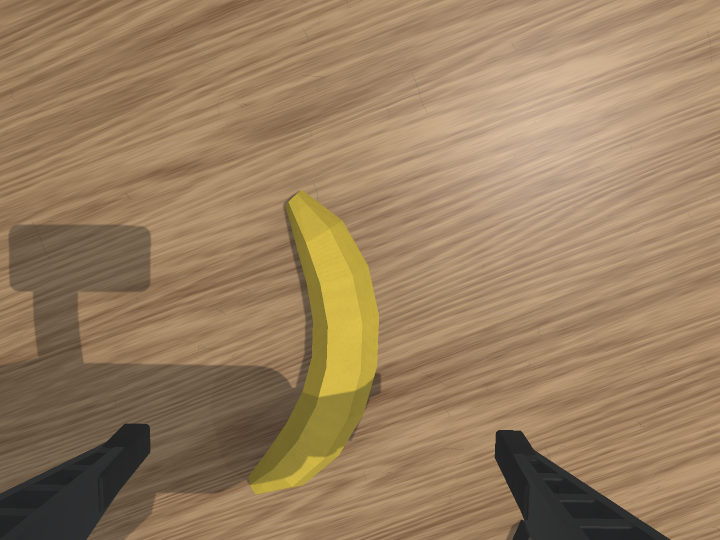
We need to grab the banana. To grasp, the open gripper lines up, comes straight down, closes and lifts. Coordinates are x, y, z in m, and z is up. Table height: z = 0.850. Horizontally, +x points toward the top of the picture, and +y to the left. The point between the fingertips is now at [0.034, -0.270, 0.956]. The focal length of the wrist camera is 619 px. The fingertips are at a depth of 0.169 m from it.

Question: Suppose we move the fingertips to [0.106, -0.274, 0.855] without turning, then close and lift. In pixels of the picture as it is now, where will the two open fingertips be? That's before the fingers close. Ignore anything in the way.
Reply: [235, 179] and [459, 182]

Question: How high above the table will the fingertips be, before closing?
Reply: 0.005 m

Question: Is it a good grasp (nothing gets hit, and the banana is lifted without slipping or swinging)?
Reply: No

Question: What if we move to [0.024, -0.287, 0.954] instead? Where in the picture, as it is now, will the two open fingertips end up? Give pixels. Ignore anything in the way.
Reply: [216, 470] and [553, 476]

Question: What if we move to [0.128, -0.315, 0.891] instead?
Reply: [327, 117] and [590, 121]

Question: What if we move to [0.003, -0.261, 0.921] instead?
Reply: [165, 486] and [444, 491]
